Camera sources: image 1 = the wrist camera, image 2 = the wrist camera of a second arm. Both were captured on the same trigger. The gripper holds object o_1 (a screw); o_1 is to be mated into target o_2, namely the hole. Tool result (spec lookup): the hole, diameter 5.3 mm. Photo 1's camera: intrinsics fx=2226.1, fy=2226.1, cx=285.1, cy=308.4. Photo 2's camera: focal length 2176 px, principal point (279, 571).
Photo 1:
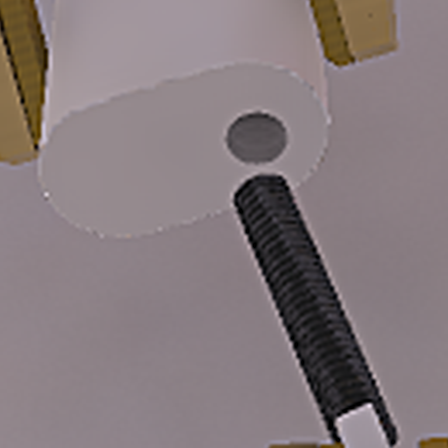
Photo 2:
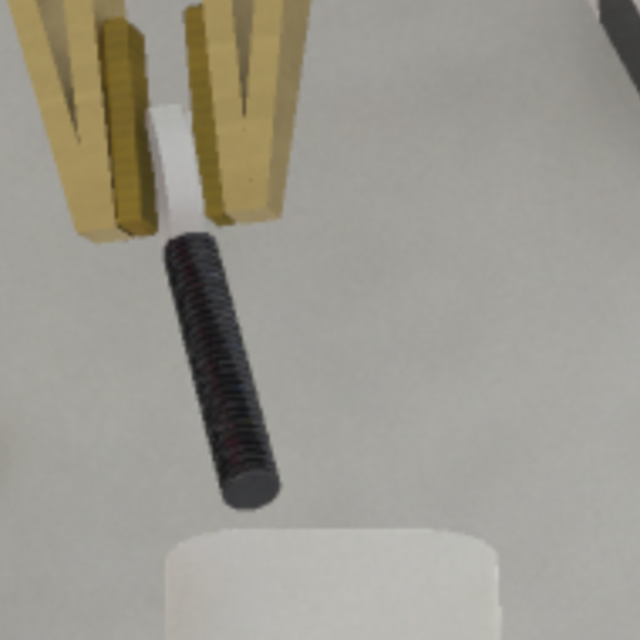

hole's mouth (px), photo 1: (256, 138)
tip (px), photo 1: (260, 192)
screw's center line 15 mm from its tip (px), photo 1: (316, 323)
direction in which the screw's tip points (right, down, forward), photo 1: [-0.31, -0.73, 0.61]
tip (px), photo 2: (252, 492)
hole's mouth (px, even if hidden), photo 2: (248, 563)
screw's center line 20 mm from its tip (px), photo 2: (205, 312)
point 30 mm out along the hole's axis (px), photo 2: (248, 222)
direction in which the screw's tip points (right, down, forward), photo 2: [0.20, 0.78, -0.59]
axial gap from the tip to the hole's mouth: 6.4 mm
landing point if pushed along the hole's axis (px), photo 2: (252, 568)
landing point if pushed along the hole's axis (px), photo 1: (258, 150)
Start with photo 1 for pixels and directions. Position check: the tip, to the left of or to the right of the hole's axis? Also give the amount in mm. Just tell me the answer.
right, 0.1 mm
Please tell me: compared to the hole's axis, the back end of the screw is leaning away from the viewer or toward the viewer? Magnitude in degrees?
away, 13 deg
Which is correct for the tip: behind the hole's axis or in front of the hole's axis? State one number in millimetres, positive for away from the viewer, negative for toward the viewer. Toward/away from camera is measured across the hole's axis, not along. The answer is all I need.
+1.2
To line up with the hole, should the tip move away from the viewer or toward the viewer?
toward
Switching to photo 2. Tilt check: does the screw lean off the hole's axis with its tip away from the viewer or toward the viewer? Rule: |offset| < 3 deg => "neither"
toward
